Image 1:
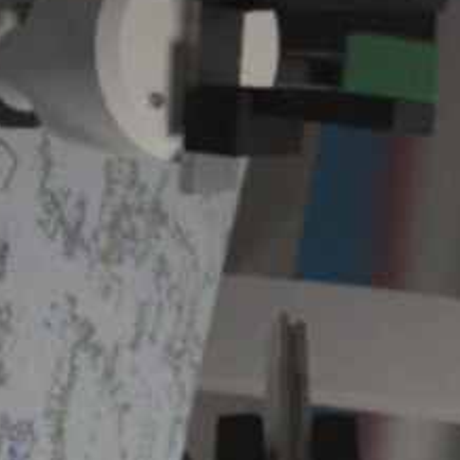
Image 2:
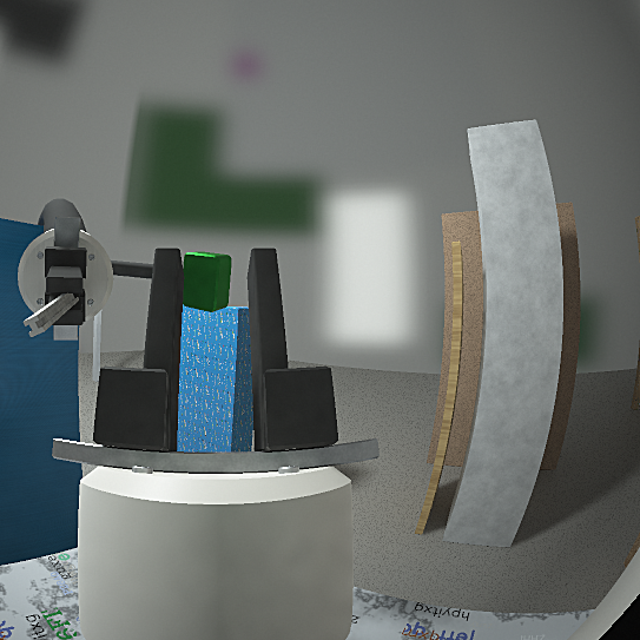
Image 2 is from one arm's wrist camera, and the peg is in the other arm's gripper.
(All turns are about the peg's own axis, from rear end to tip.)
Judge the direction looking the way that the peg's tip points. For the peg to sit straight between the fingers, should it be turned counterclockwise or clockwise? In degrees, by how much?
27.9° counterclockwise
